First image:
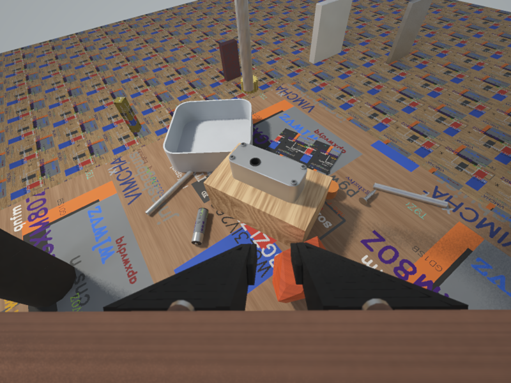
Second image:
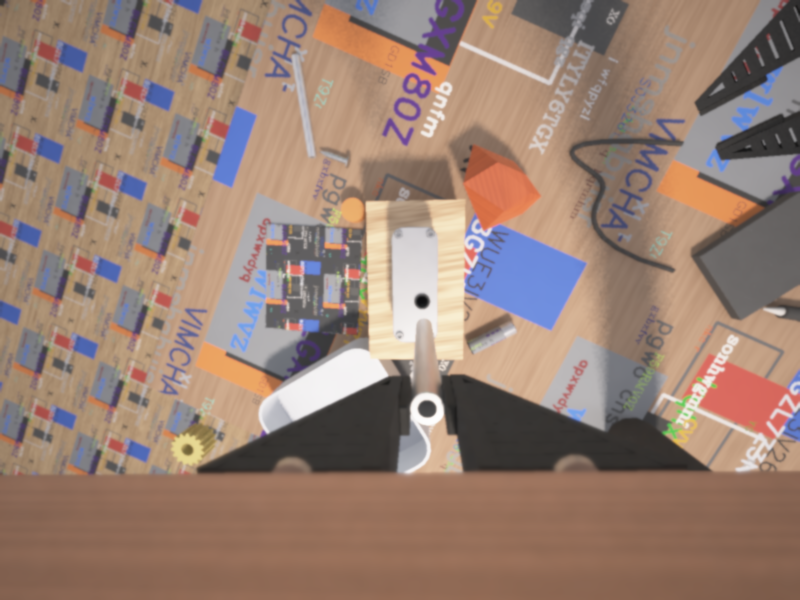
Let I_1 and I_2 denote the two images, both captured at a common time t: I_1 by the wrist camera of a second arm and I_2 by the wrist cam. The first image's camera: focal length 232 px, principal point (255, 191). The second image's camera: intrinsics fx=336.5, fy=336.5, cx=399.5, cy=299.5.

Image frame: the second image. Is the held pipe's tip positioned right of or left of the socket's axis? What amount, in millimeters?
right, 1 mm
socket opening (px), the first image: (255, 161)
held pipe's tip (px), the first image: (248, 88)
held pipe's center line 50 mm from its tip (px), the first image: (242, 16)
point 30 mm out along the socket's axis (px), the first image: (253, 141)
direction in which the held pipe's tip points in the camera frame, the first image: [0.06, 0.59, 0.81]
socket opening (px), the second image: (422, 301)
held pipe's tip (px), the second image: (424, 326)
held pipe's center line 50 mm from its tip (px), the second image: (425, 355)
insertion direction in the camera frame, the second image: [0.06, -0.14, 0.99]
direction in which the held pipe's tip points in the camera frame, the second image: [0.06, -0.14, 0.99]
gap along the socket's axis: 88 mm
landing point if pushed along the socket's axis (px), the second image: (423, 301)
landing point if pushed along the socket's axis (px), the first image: (254, 162)
